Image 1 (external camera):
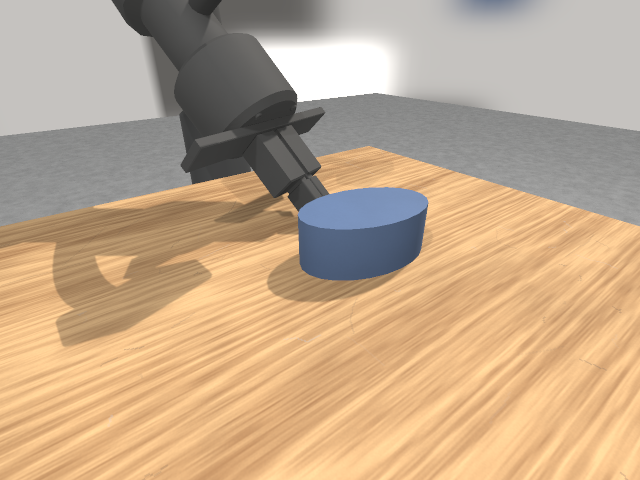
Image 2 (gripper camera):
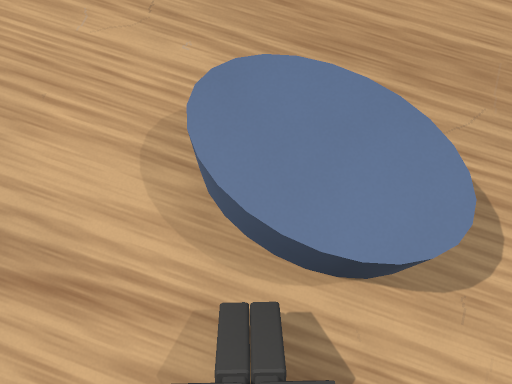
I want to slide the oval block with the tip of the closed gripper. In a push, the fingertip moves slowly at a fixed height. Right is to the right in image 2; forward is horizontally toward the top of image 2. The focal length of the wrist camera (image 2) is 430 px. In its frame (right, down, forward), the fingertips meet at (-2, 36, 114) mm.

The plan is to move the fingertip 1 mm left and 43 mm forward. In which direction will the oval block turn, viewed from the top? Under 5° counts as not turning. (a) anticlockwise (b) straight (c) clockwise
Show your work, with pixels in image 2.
The push goes from (249, 328) to (245, 175).
In image 2, it goes mostly up.
The center of mass is at (317, 171). Projected to the push's height, it's at (314, 180).
The push's line passes left of the center of mass.
Pushing up, left of the center of mass, turns it clockwise.
Answer: c
